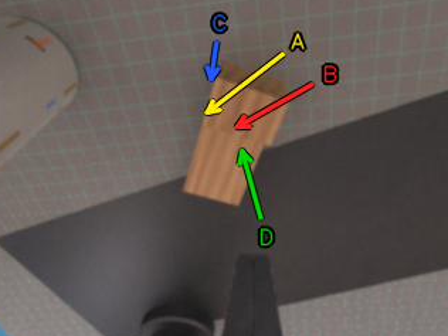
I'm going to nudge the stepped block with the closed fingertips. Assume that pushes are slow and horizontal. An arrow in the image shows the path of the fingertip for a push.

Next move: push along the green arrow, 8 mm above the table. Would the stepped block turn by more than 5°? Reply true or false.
true
